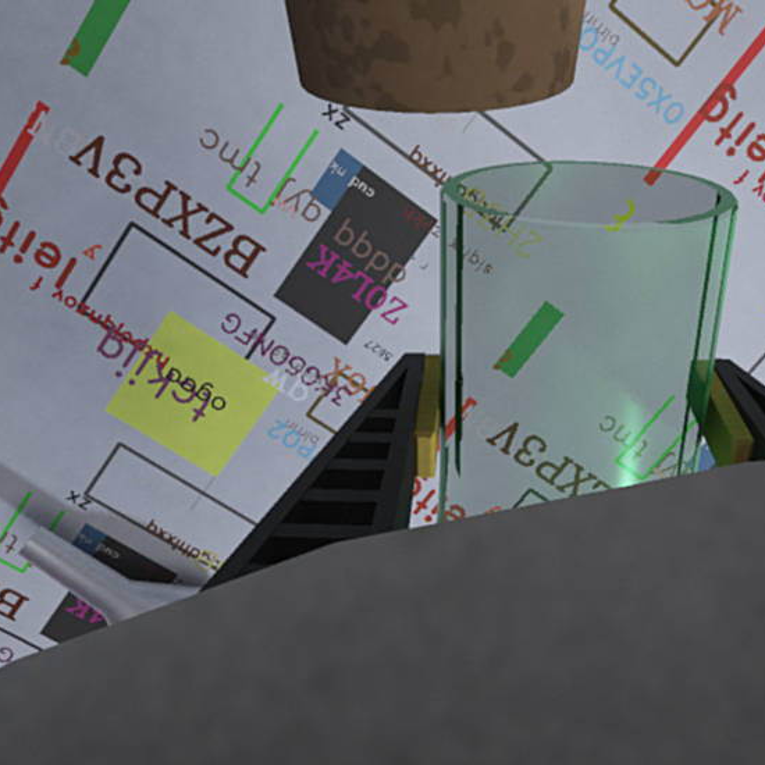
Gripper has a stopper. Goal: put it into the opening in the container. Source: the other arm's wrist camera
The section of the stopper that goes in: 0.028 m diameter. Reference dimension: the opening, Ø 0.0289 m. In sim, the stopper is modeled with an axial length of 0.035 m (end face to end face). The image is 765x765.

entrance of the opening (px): (586, 189)
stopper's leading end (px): (437, 75)
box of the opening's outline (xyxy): [457, 163, 720, 223]
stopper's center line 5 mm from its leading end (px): (436, 16)
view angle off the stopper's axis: 77 degrees
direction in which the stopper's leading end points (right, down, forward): [0.00, 0.83, 0.55]
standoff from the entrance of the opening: 13 mm
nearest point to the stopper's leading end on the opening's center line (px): (596, 64)
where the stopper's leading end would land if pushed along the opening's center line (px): (437, 216)

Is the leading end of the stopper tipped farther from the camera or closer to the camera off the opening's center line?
farther

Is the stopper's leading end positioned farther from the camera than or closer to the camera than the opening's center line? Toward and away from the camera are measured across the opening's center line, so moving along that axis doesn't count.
closer

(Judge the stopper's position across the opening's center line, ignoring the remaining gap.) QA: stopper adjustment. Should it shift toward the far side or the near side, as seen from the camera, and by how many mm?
Far side, 13 mm

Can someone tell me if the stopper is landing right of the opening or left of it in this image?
It's landing left of it.

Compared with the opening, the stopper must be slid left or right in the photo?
Right
